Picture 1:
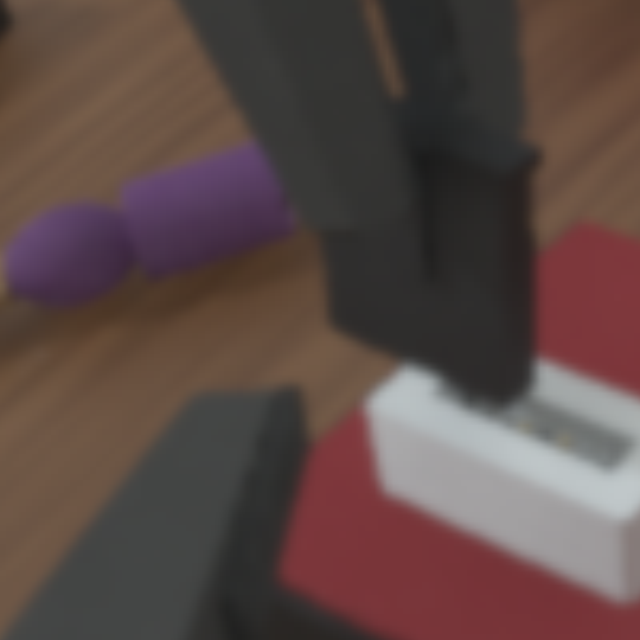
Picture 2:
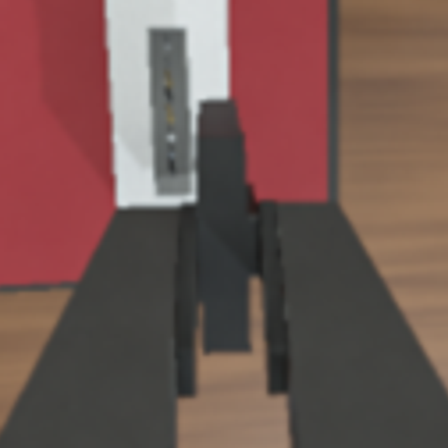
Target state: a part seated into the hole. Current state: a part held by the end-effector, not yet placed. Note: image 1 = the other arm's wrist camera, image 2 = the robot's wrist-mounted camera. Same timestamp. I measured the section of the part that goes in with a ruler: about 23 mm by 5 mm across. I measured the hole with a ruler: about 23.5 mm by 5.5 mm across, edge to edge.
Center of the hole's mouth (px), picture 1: (533, 417)
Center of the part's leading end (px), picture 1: (430, 359)
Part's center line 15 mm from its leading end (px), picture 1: (423, 232)
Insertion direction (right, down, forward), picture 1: [0.02, 0.77, 0.63]
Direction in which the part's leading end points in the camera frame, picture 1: [-0.05, 0.79, 0.61]
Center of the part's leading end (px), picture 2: (219, 185)
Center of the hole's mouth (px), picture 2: (170, 113)
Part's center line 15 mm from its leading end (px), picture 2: (221, 217)
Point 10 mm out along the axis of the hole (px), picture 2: (174, 132)
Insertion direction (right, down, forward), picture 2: [-0.10, -0.30, 0.95]
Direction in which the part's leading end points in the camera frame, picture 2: [-0.04, -0.27, 0.96]
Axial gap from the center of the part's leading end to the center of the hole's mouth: 0.82 cm
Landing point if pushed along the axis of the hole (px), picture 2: (214, 167)
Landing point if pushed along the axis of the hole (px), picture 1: (440, 422)

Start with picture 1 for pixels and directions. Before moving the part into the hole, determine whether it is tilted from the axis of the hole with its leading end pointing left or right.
Left

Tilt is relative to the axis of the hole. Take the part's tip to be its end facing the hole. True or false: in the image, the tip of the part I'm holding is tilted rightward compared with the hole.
False

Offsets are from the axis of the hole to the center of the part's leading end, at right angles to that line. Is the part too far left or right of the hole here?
left

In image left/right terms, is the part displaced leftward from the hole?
Yes
